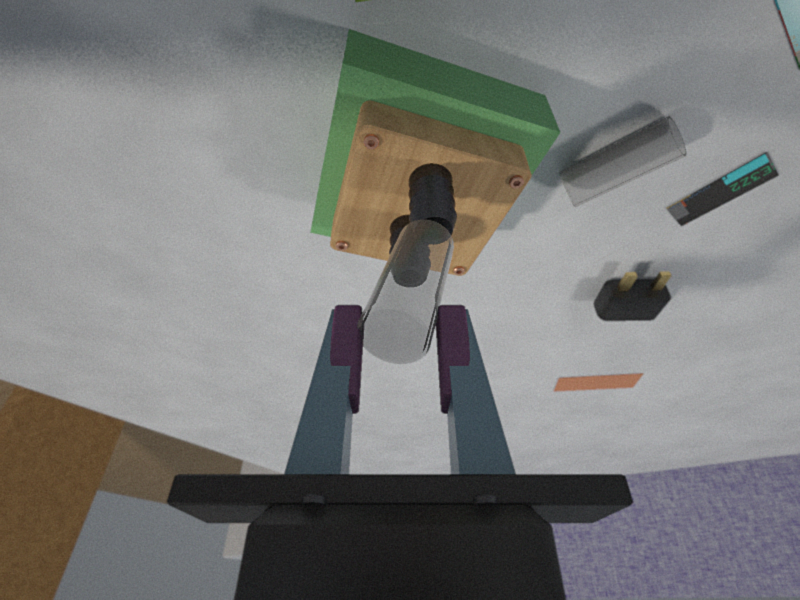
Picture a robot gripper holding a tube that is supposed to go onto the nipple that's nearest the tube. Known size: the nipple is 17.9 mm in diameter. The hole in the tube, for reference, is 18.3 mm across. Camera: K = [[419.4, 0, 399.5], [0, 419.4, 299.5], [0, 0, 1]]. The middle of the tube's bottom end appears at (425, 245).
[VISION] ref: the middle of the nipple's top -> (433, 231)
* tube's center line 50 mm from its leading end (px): (394, 332)
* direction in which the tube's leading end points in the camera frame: [0.22, -0.58, 0.79]
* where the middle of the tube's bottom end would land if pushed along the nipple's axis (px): (425, 237)
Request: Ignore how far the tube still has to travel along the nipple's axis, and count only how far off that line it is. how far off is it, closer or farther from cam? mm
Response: farther, 3.0 mm
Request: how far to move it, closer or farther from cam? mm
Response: closer, 3.0 mm
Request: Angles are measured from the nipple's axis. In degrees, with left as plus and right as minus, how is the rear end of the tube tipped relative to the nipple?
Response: +11°
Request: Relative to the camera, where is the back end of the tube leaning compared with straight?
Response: Toward the camera
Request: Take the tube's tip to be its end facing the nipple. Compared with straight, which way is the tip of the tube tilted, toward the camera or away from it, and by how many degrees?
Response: Away from the camera, 18°
